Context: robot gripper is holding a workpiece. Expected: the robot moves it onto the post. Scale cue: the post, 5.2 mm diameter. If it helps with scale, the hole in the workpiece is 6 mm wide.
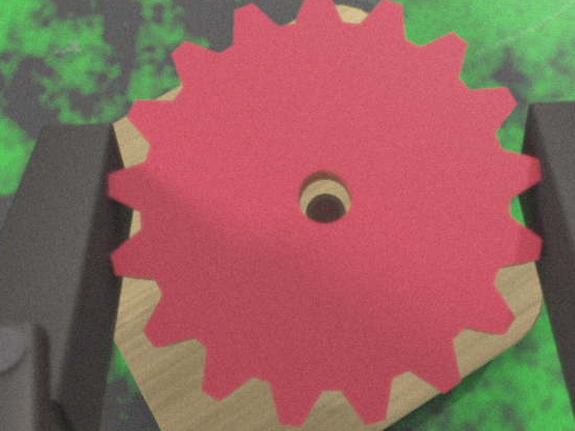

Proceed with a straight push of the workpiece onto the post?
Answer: Yes. It's lined up and straight, so guide it straight on.
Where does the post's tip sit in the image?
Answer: [325, 213]
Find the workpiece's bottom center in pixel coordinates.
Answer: [325, 204]
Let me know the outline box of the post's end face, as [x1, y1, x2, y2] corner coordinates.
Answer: [311, 198, 340, 227]
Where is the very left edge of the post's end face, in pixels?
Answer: [311, 213]
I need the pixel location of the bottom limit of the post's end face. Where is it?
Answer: [325, 227]
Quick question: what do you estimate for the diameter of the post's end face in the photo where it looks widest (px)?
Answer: 29 px
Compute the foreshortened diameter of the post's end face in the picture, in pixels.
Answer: 29 px
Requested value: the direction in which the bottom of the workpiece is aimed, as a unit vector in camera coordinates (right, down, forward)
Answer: [0.01, 0.25, 0.97]
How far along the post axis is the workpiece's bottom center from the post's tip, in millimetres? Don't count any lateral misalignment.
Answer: Unclear when looking along the axis: about 1 to 14 mm. A look from the side would help.
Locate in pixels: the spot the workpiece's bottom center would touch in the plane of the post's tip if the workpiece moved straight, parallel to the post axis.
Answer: [325, 212]
